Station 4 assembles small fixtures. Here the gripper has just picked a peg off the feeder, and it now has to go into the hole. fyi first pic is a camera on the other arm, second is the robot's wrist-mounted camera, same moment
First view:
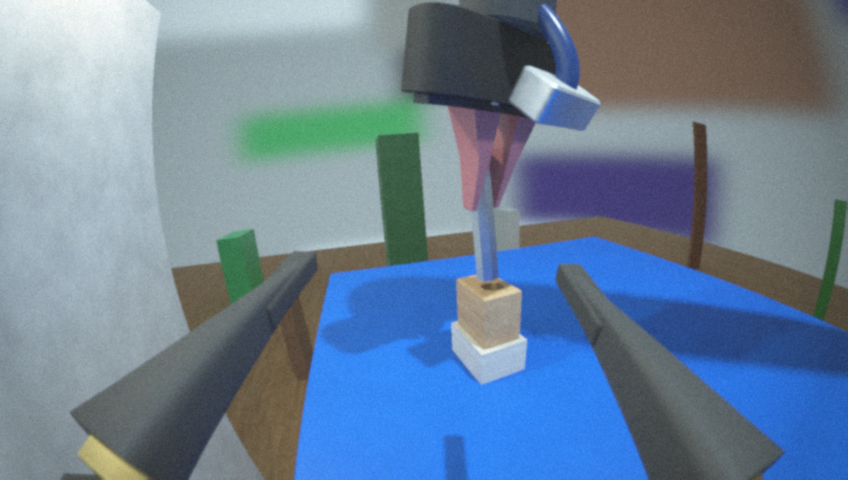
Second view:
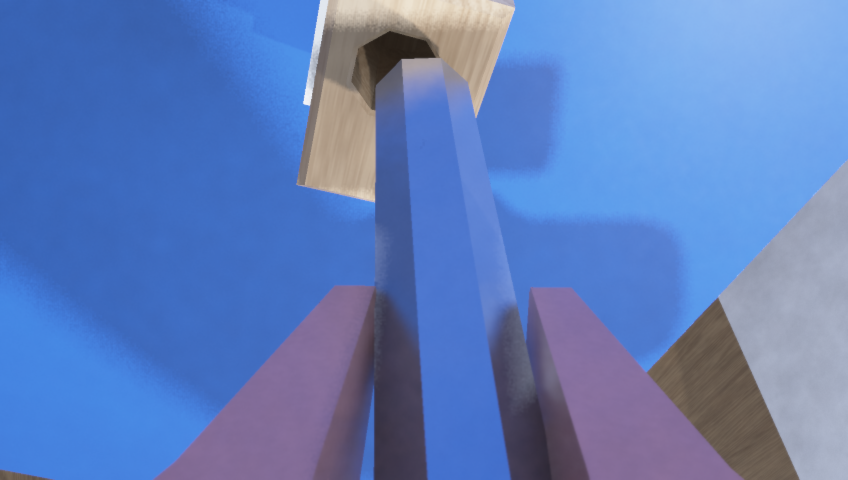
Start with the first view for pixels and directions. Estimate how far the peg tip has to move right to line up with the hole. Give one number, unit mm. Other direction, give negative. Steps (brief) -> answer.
Tip at (487, 276), hole at (492, 285)
Gap along the axis ≈ 9.1 mm
Pushed straight in, it lands at (488, 287)
Its miss has a component of 4.5 px left
Scale that way ≈ 1.25 px/mm
Offset = 4.5 / 1.25 = 3.6 mm
Final answer: +3.6
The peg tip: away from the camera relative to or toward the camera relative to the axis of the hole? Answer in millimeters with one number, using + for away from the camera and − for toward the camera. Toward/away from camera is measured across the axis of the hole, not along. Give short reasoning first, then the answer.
The first view: tip at (487, 276), hole at (492, 285)
The second view: tip at (422, 101), hole at (397, 78)
Let g be the gap along the axis, d the offset away from the first view's camera, and s the offset to the right in the first view
s ≈ -3.6 mm
In the first view it looks 7.1 mm out along the axis: 0.93 g + 0.38 d = 7.1
In the second view it looks 5.1 mm across the axis (right is positive): -0.6 d - 0.8 s = 5.1
Solving: g = 9.1 mm, d = -3.7 mm
Final answer: -3.7
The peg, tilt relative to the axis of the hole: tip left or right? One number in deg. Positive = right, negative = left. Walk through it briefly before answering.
Tip at (487, 276)
50 mm back along its center line: (482, 214)
If it were straight, that would be at (486, 213)
The difference has a component of 3.7 px left
At about 1.34 px/mm, that's 3.7 / 1.34 = 2.8 mm
Its back end leans asin(2.8 / 50) = 3° that way, so its tip points right
Final answer: +3
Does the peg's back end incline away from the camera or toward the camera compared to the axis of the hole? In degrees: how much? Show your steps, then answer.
If it were straight, the peg would be seen about 70° from end-on
It's seen about 67° from end-on
Its back end leans 70 - 67 = 3° toward the camera, so its tip points away from the camera
Final answer: 3° toward
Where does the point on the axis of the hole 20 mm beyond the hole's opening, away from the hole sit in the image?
(492, 262)
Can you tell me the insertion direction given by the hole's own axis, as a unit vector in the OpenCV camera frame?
[0.07, 0.97, 0.23]
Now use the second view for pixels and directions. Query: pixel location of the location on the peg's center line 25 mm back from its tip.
(430, 178)
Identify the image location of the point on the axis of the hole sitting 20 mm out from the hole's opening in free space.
(391, 131)
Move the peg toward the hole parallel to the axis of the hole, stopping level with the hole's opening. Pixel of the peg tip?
(423, 78)
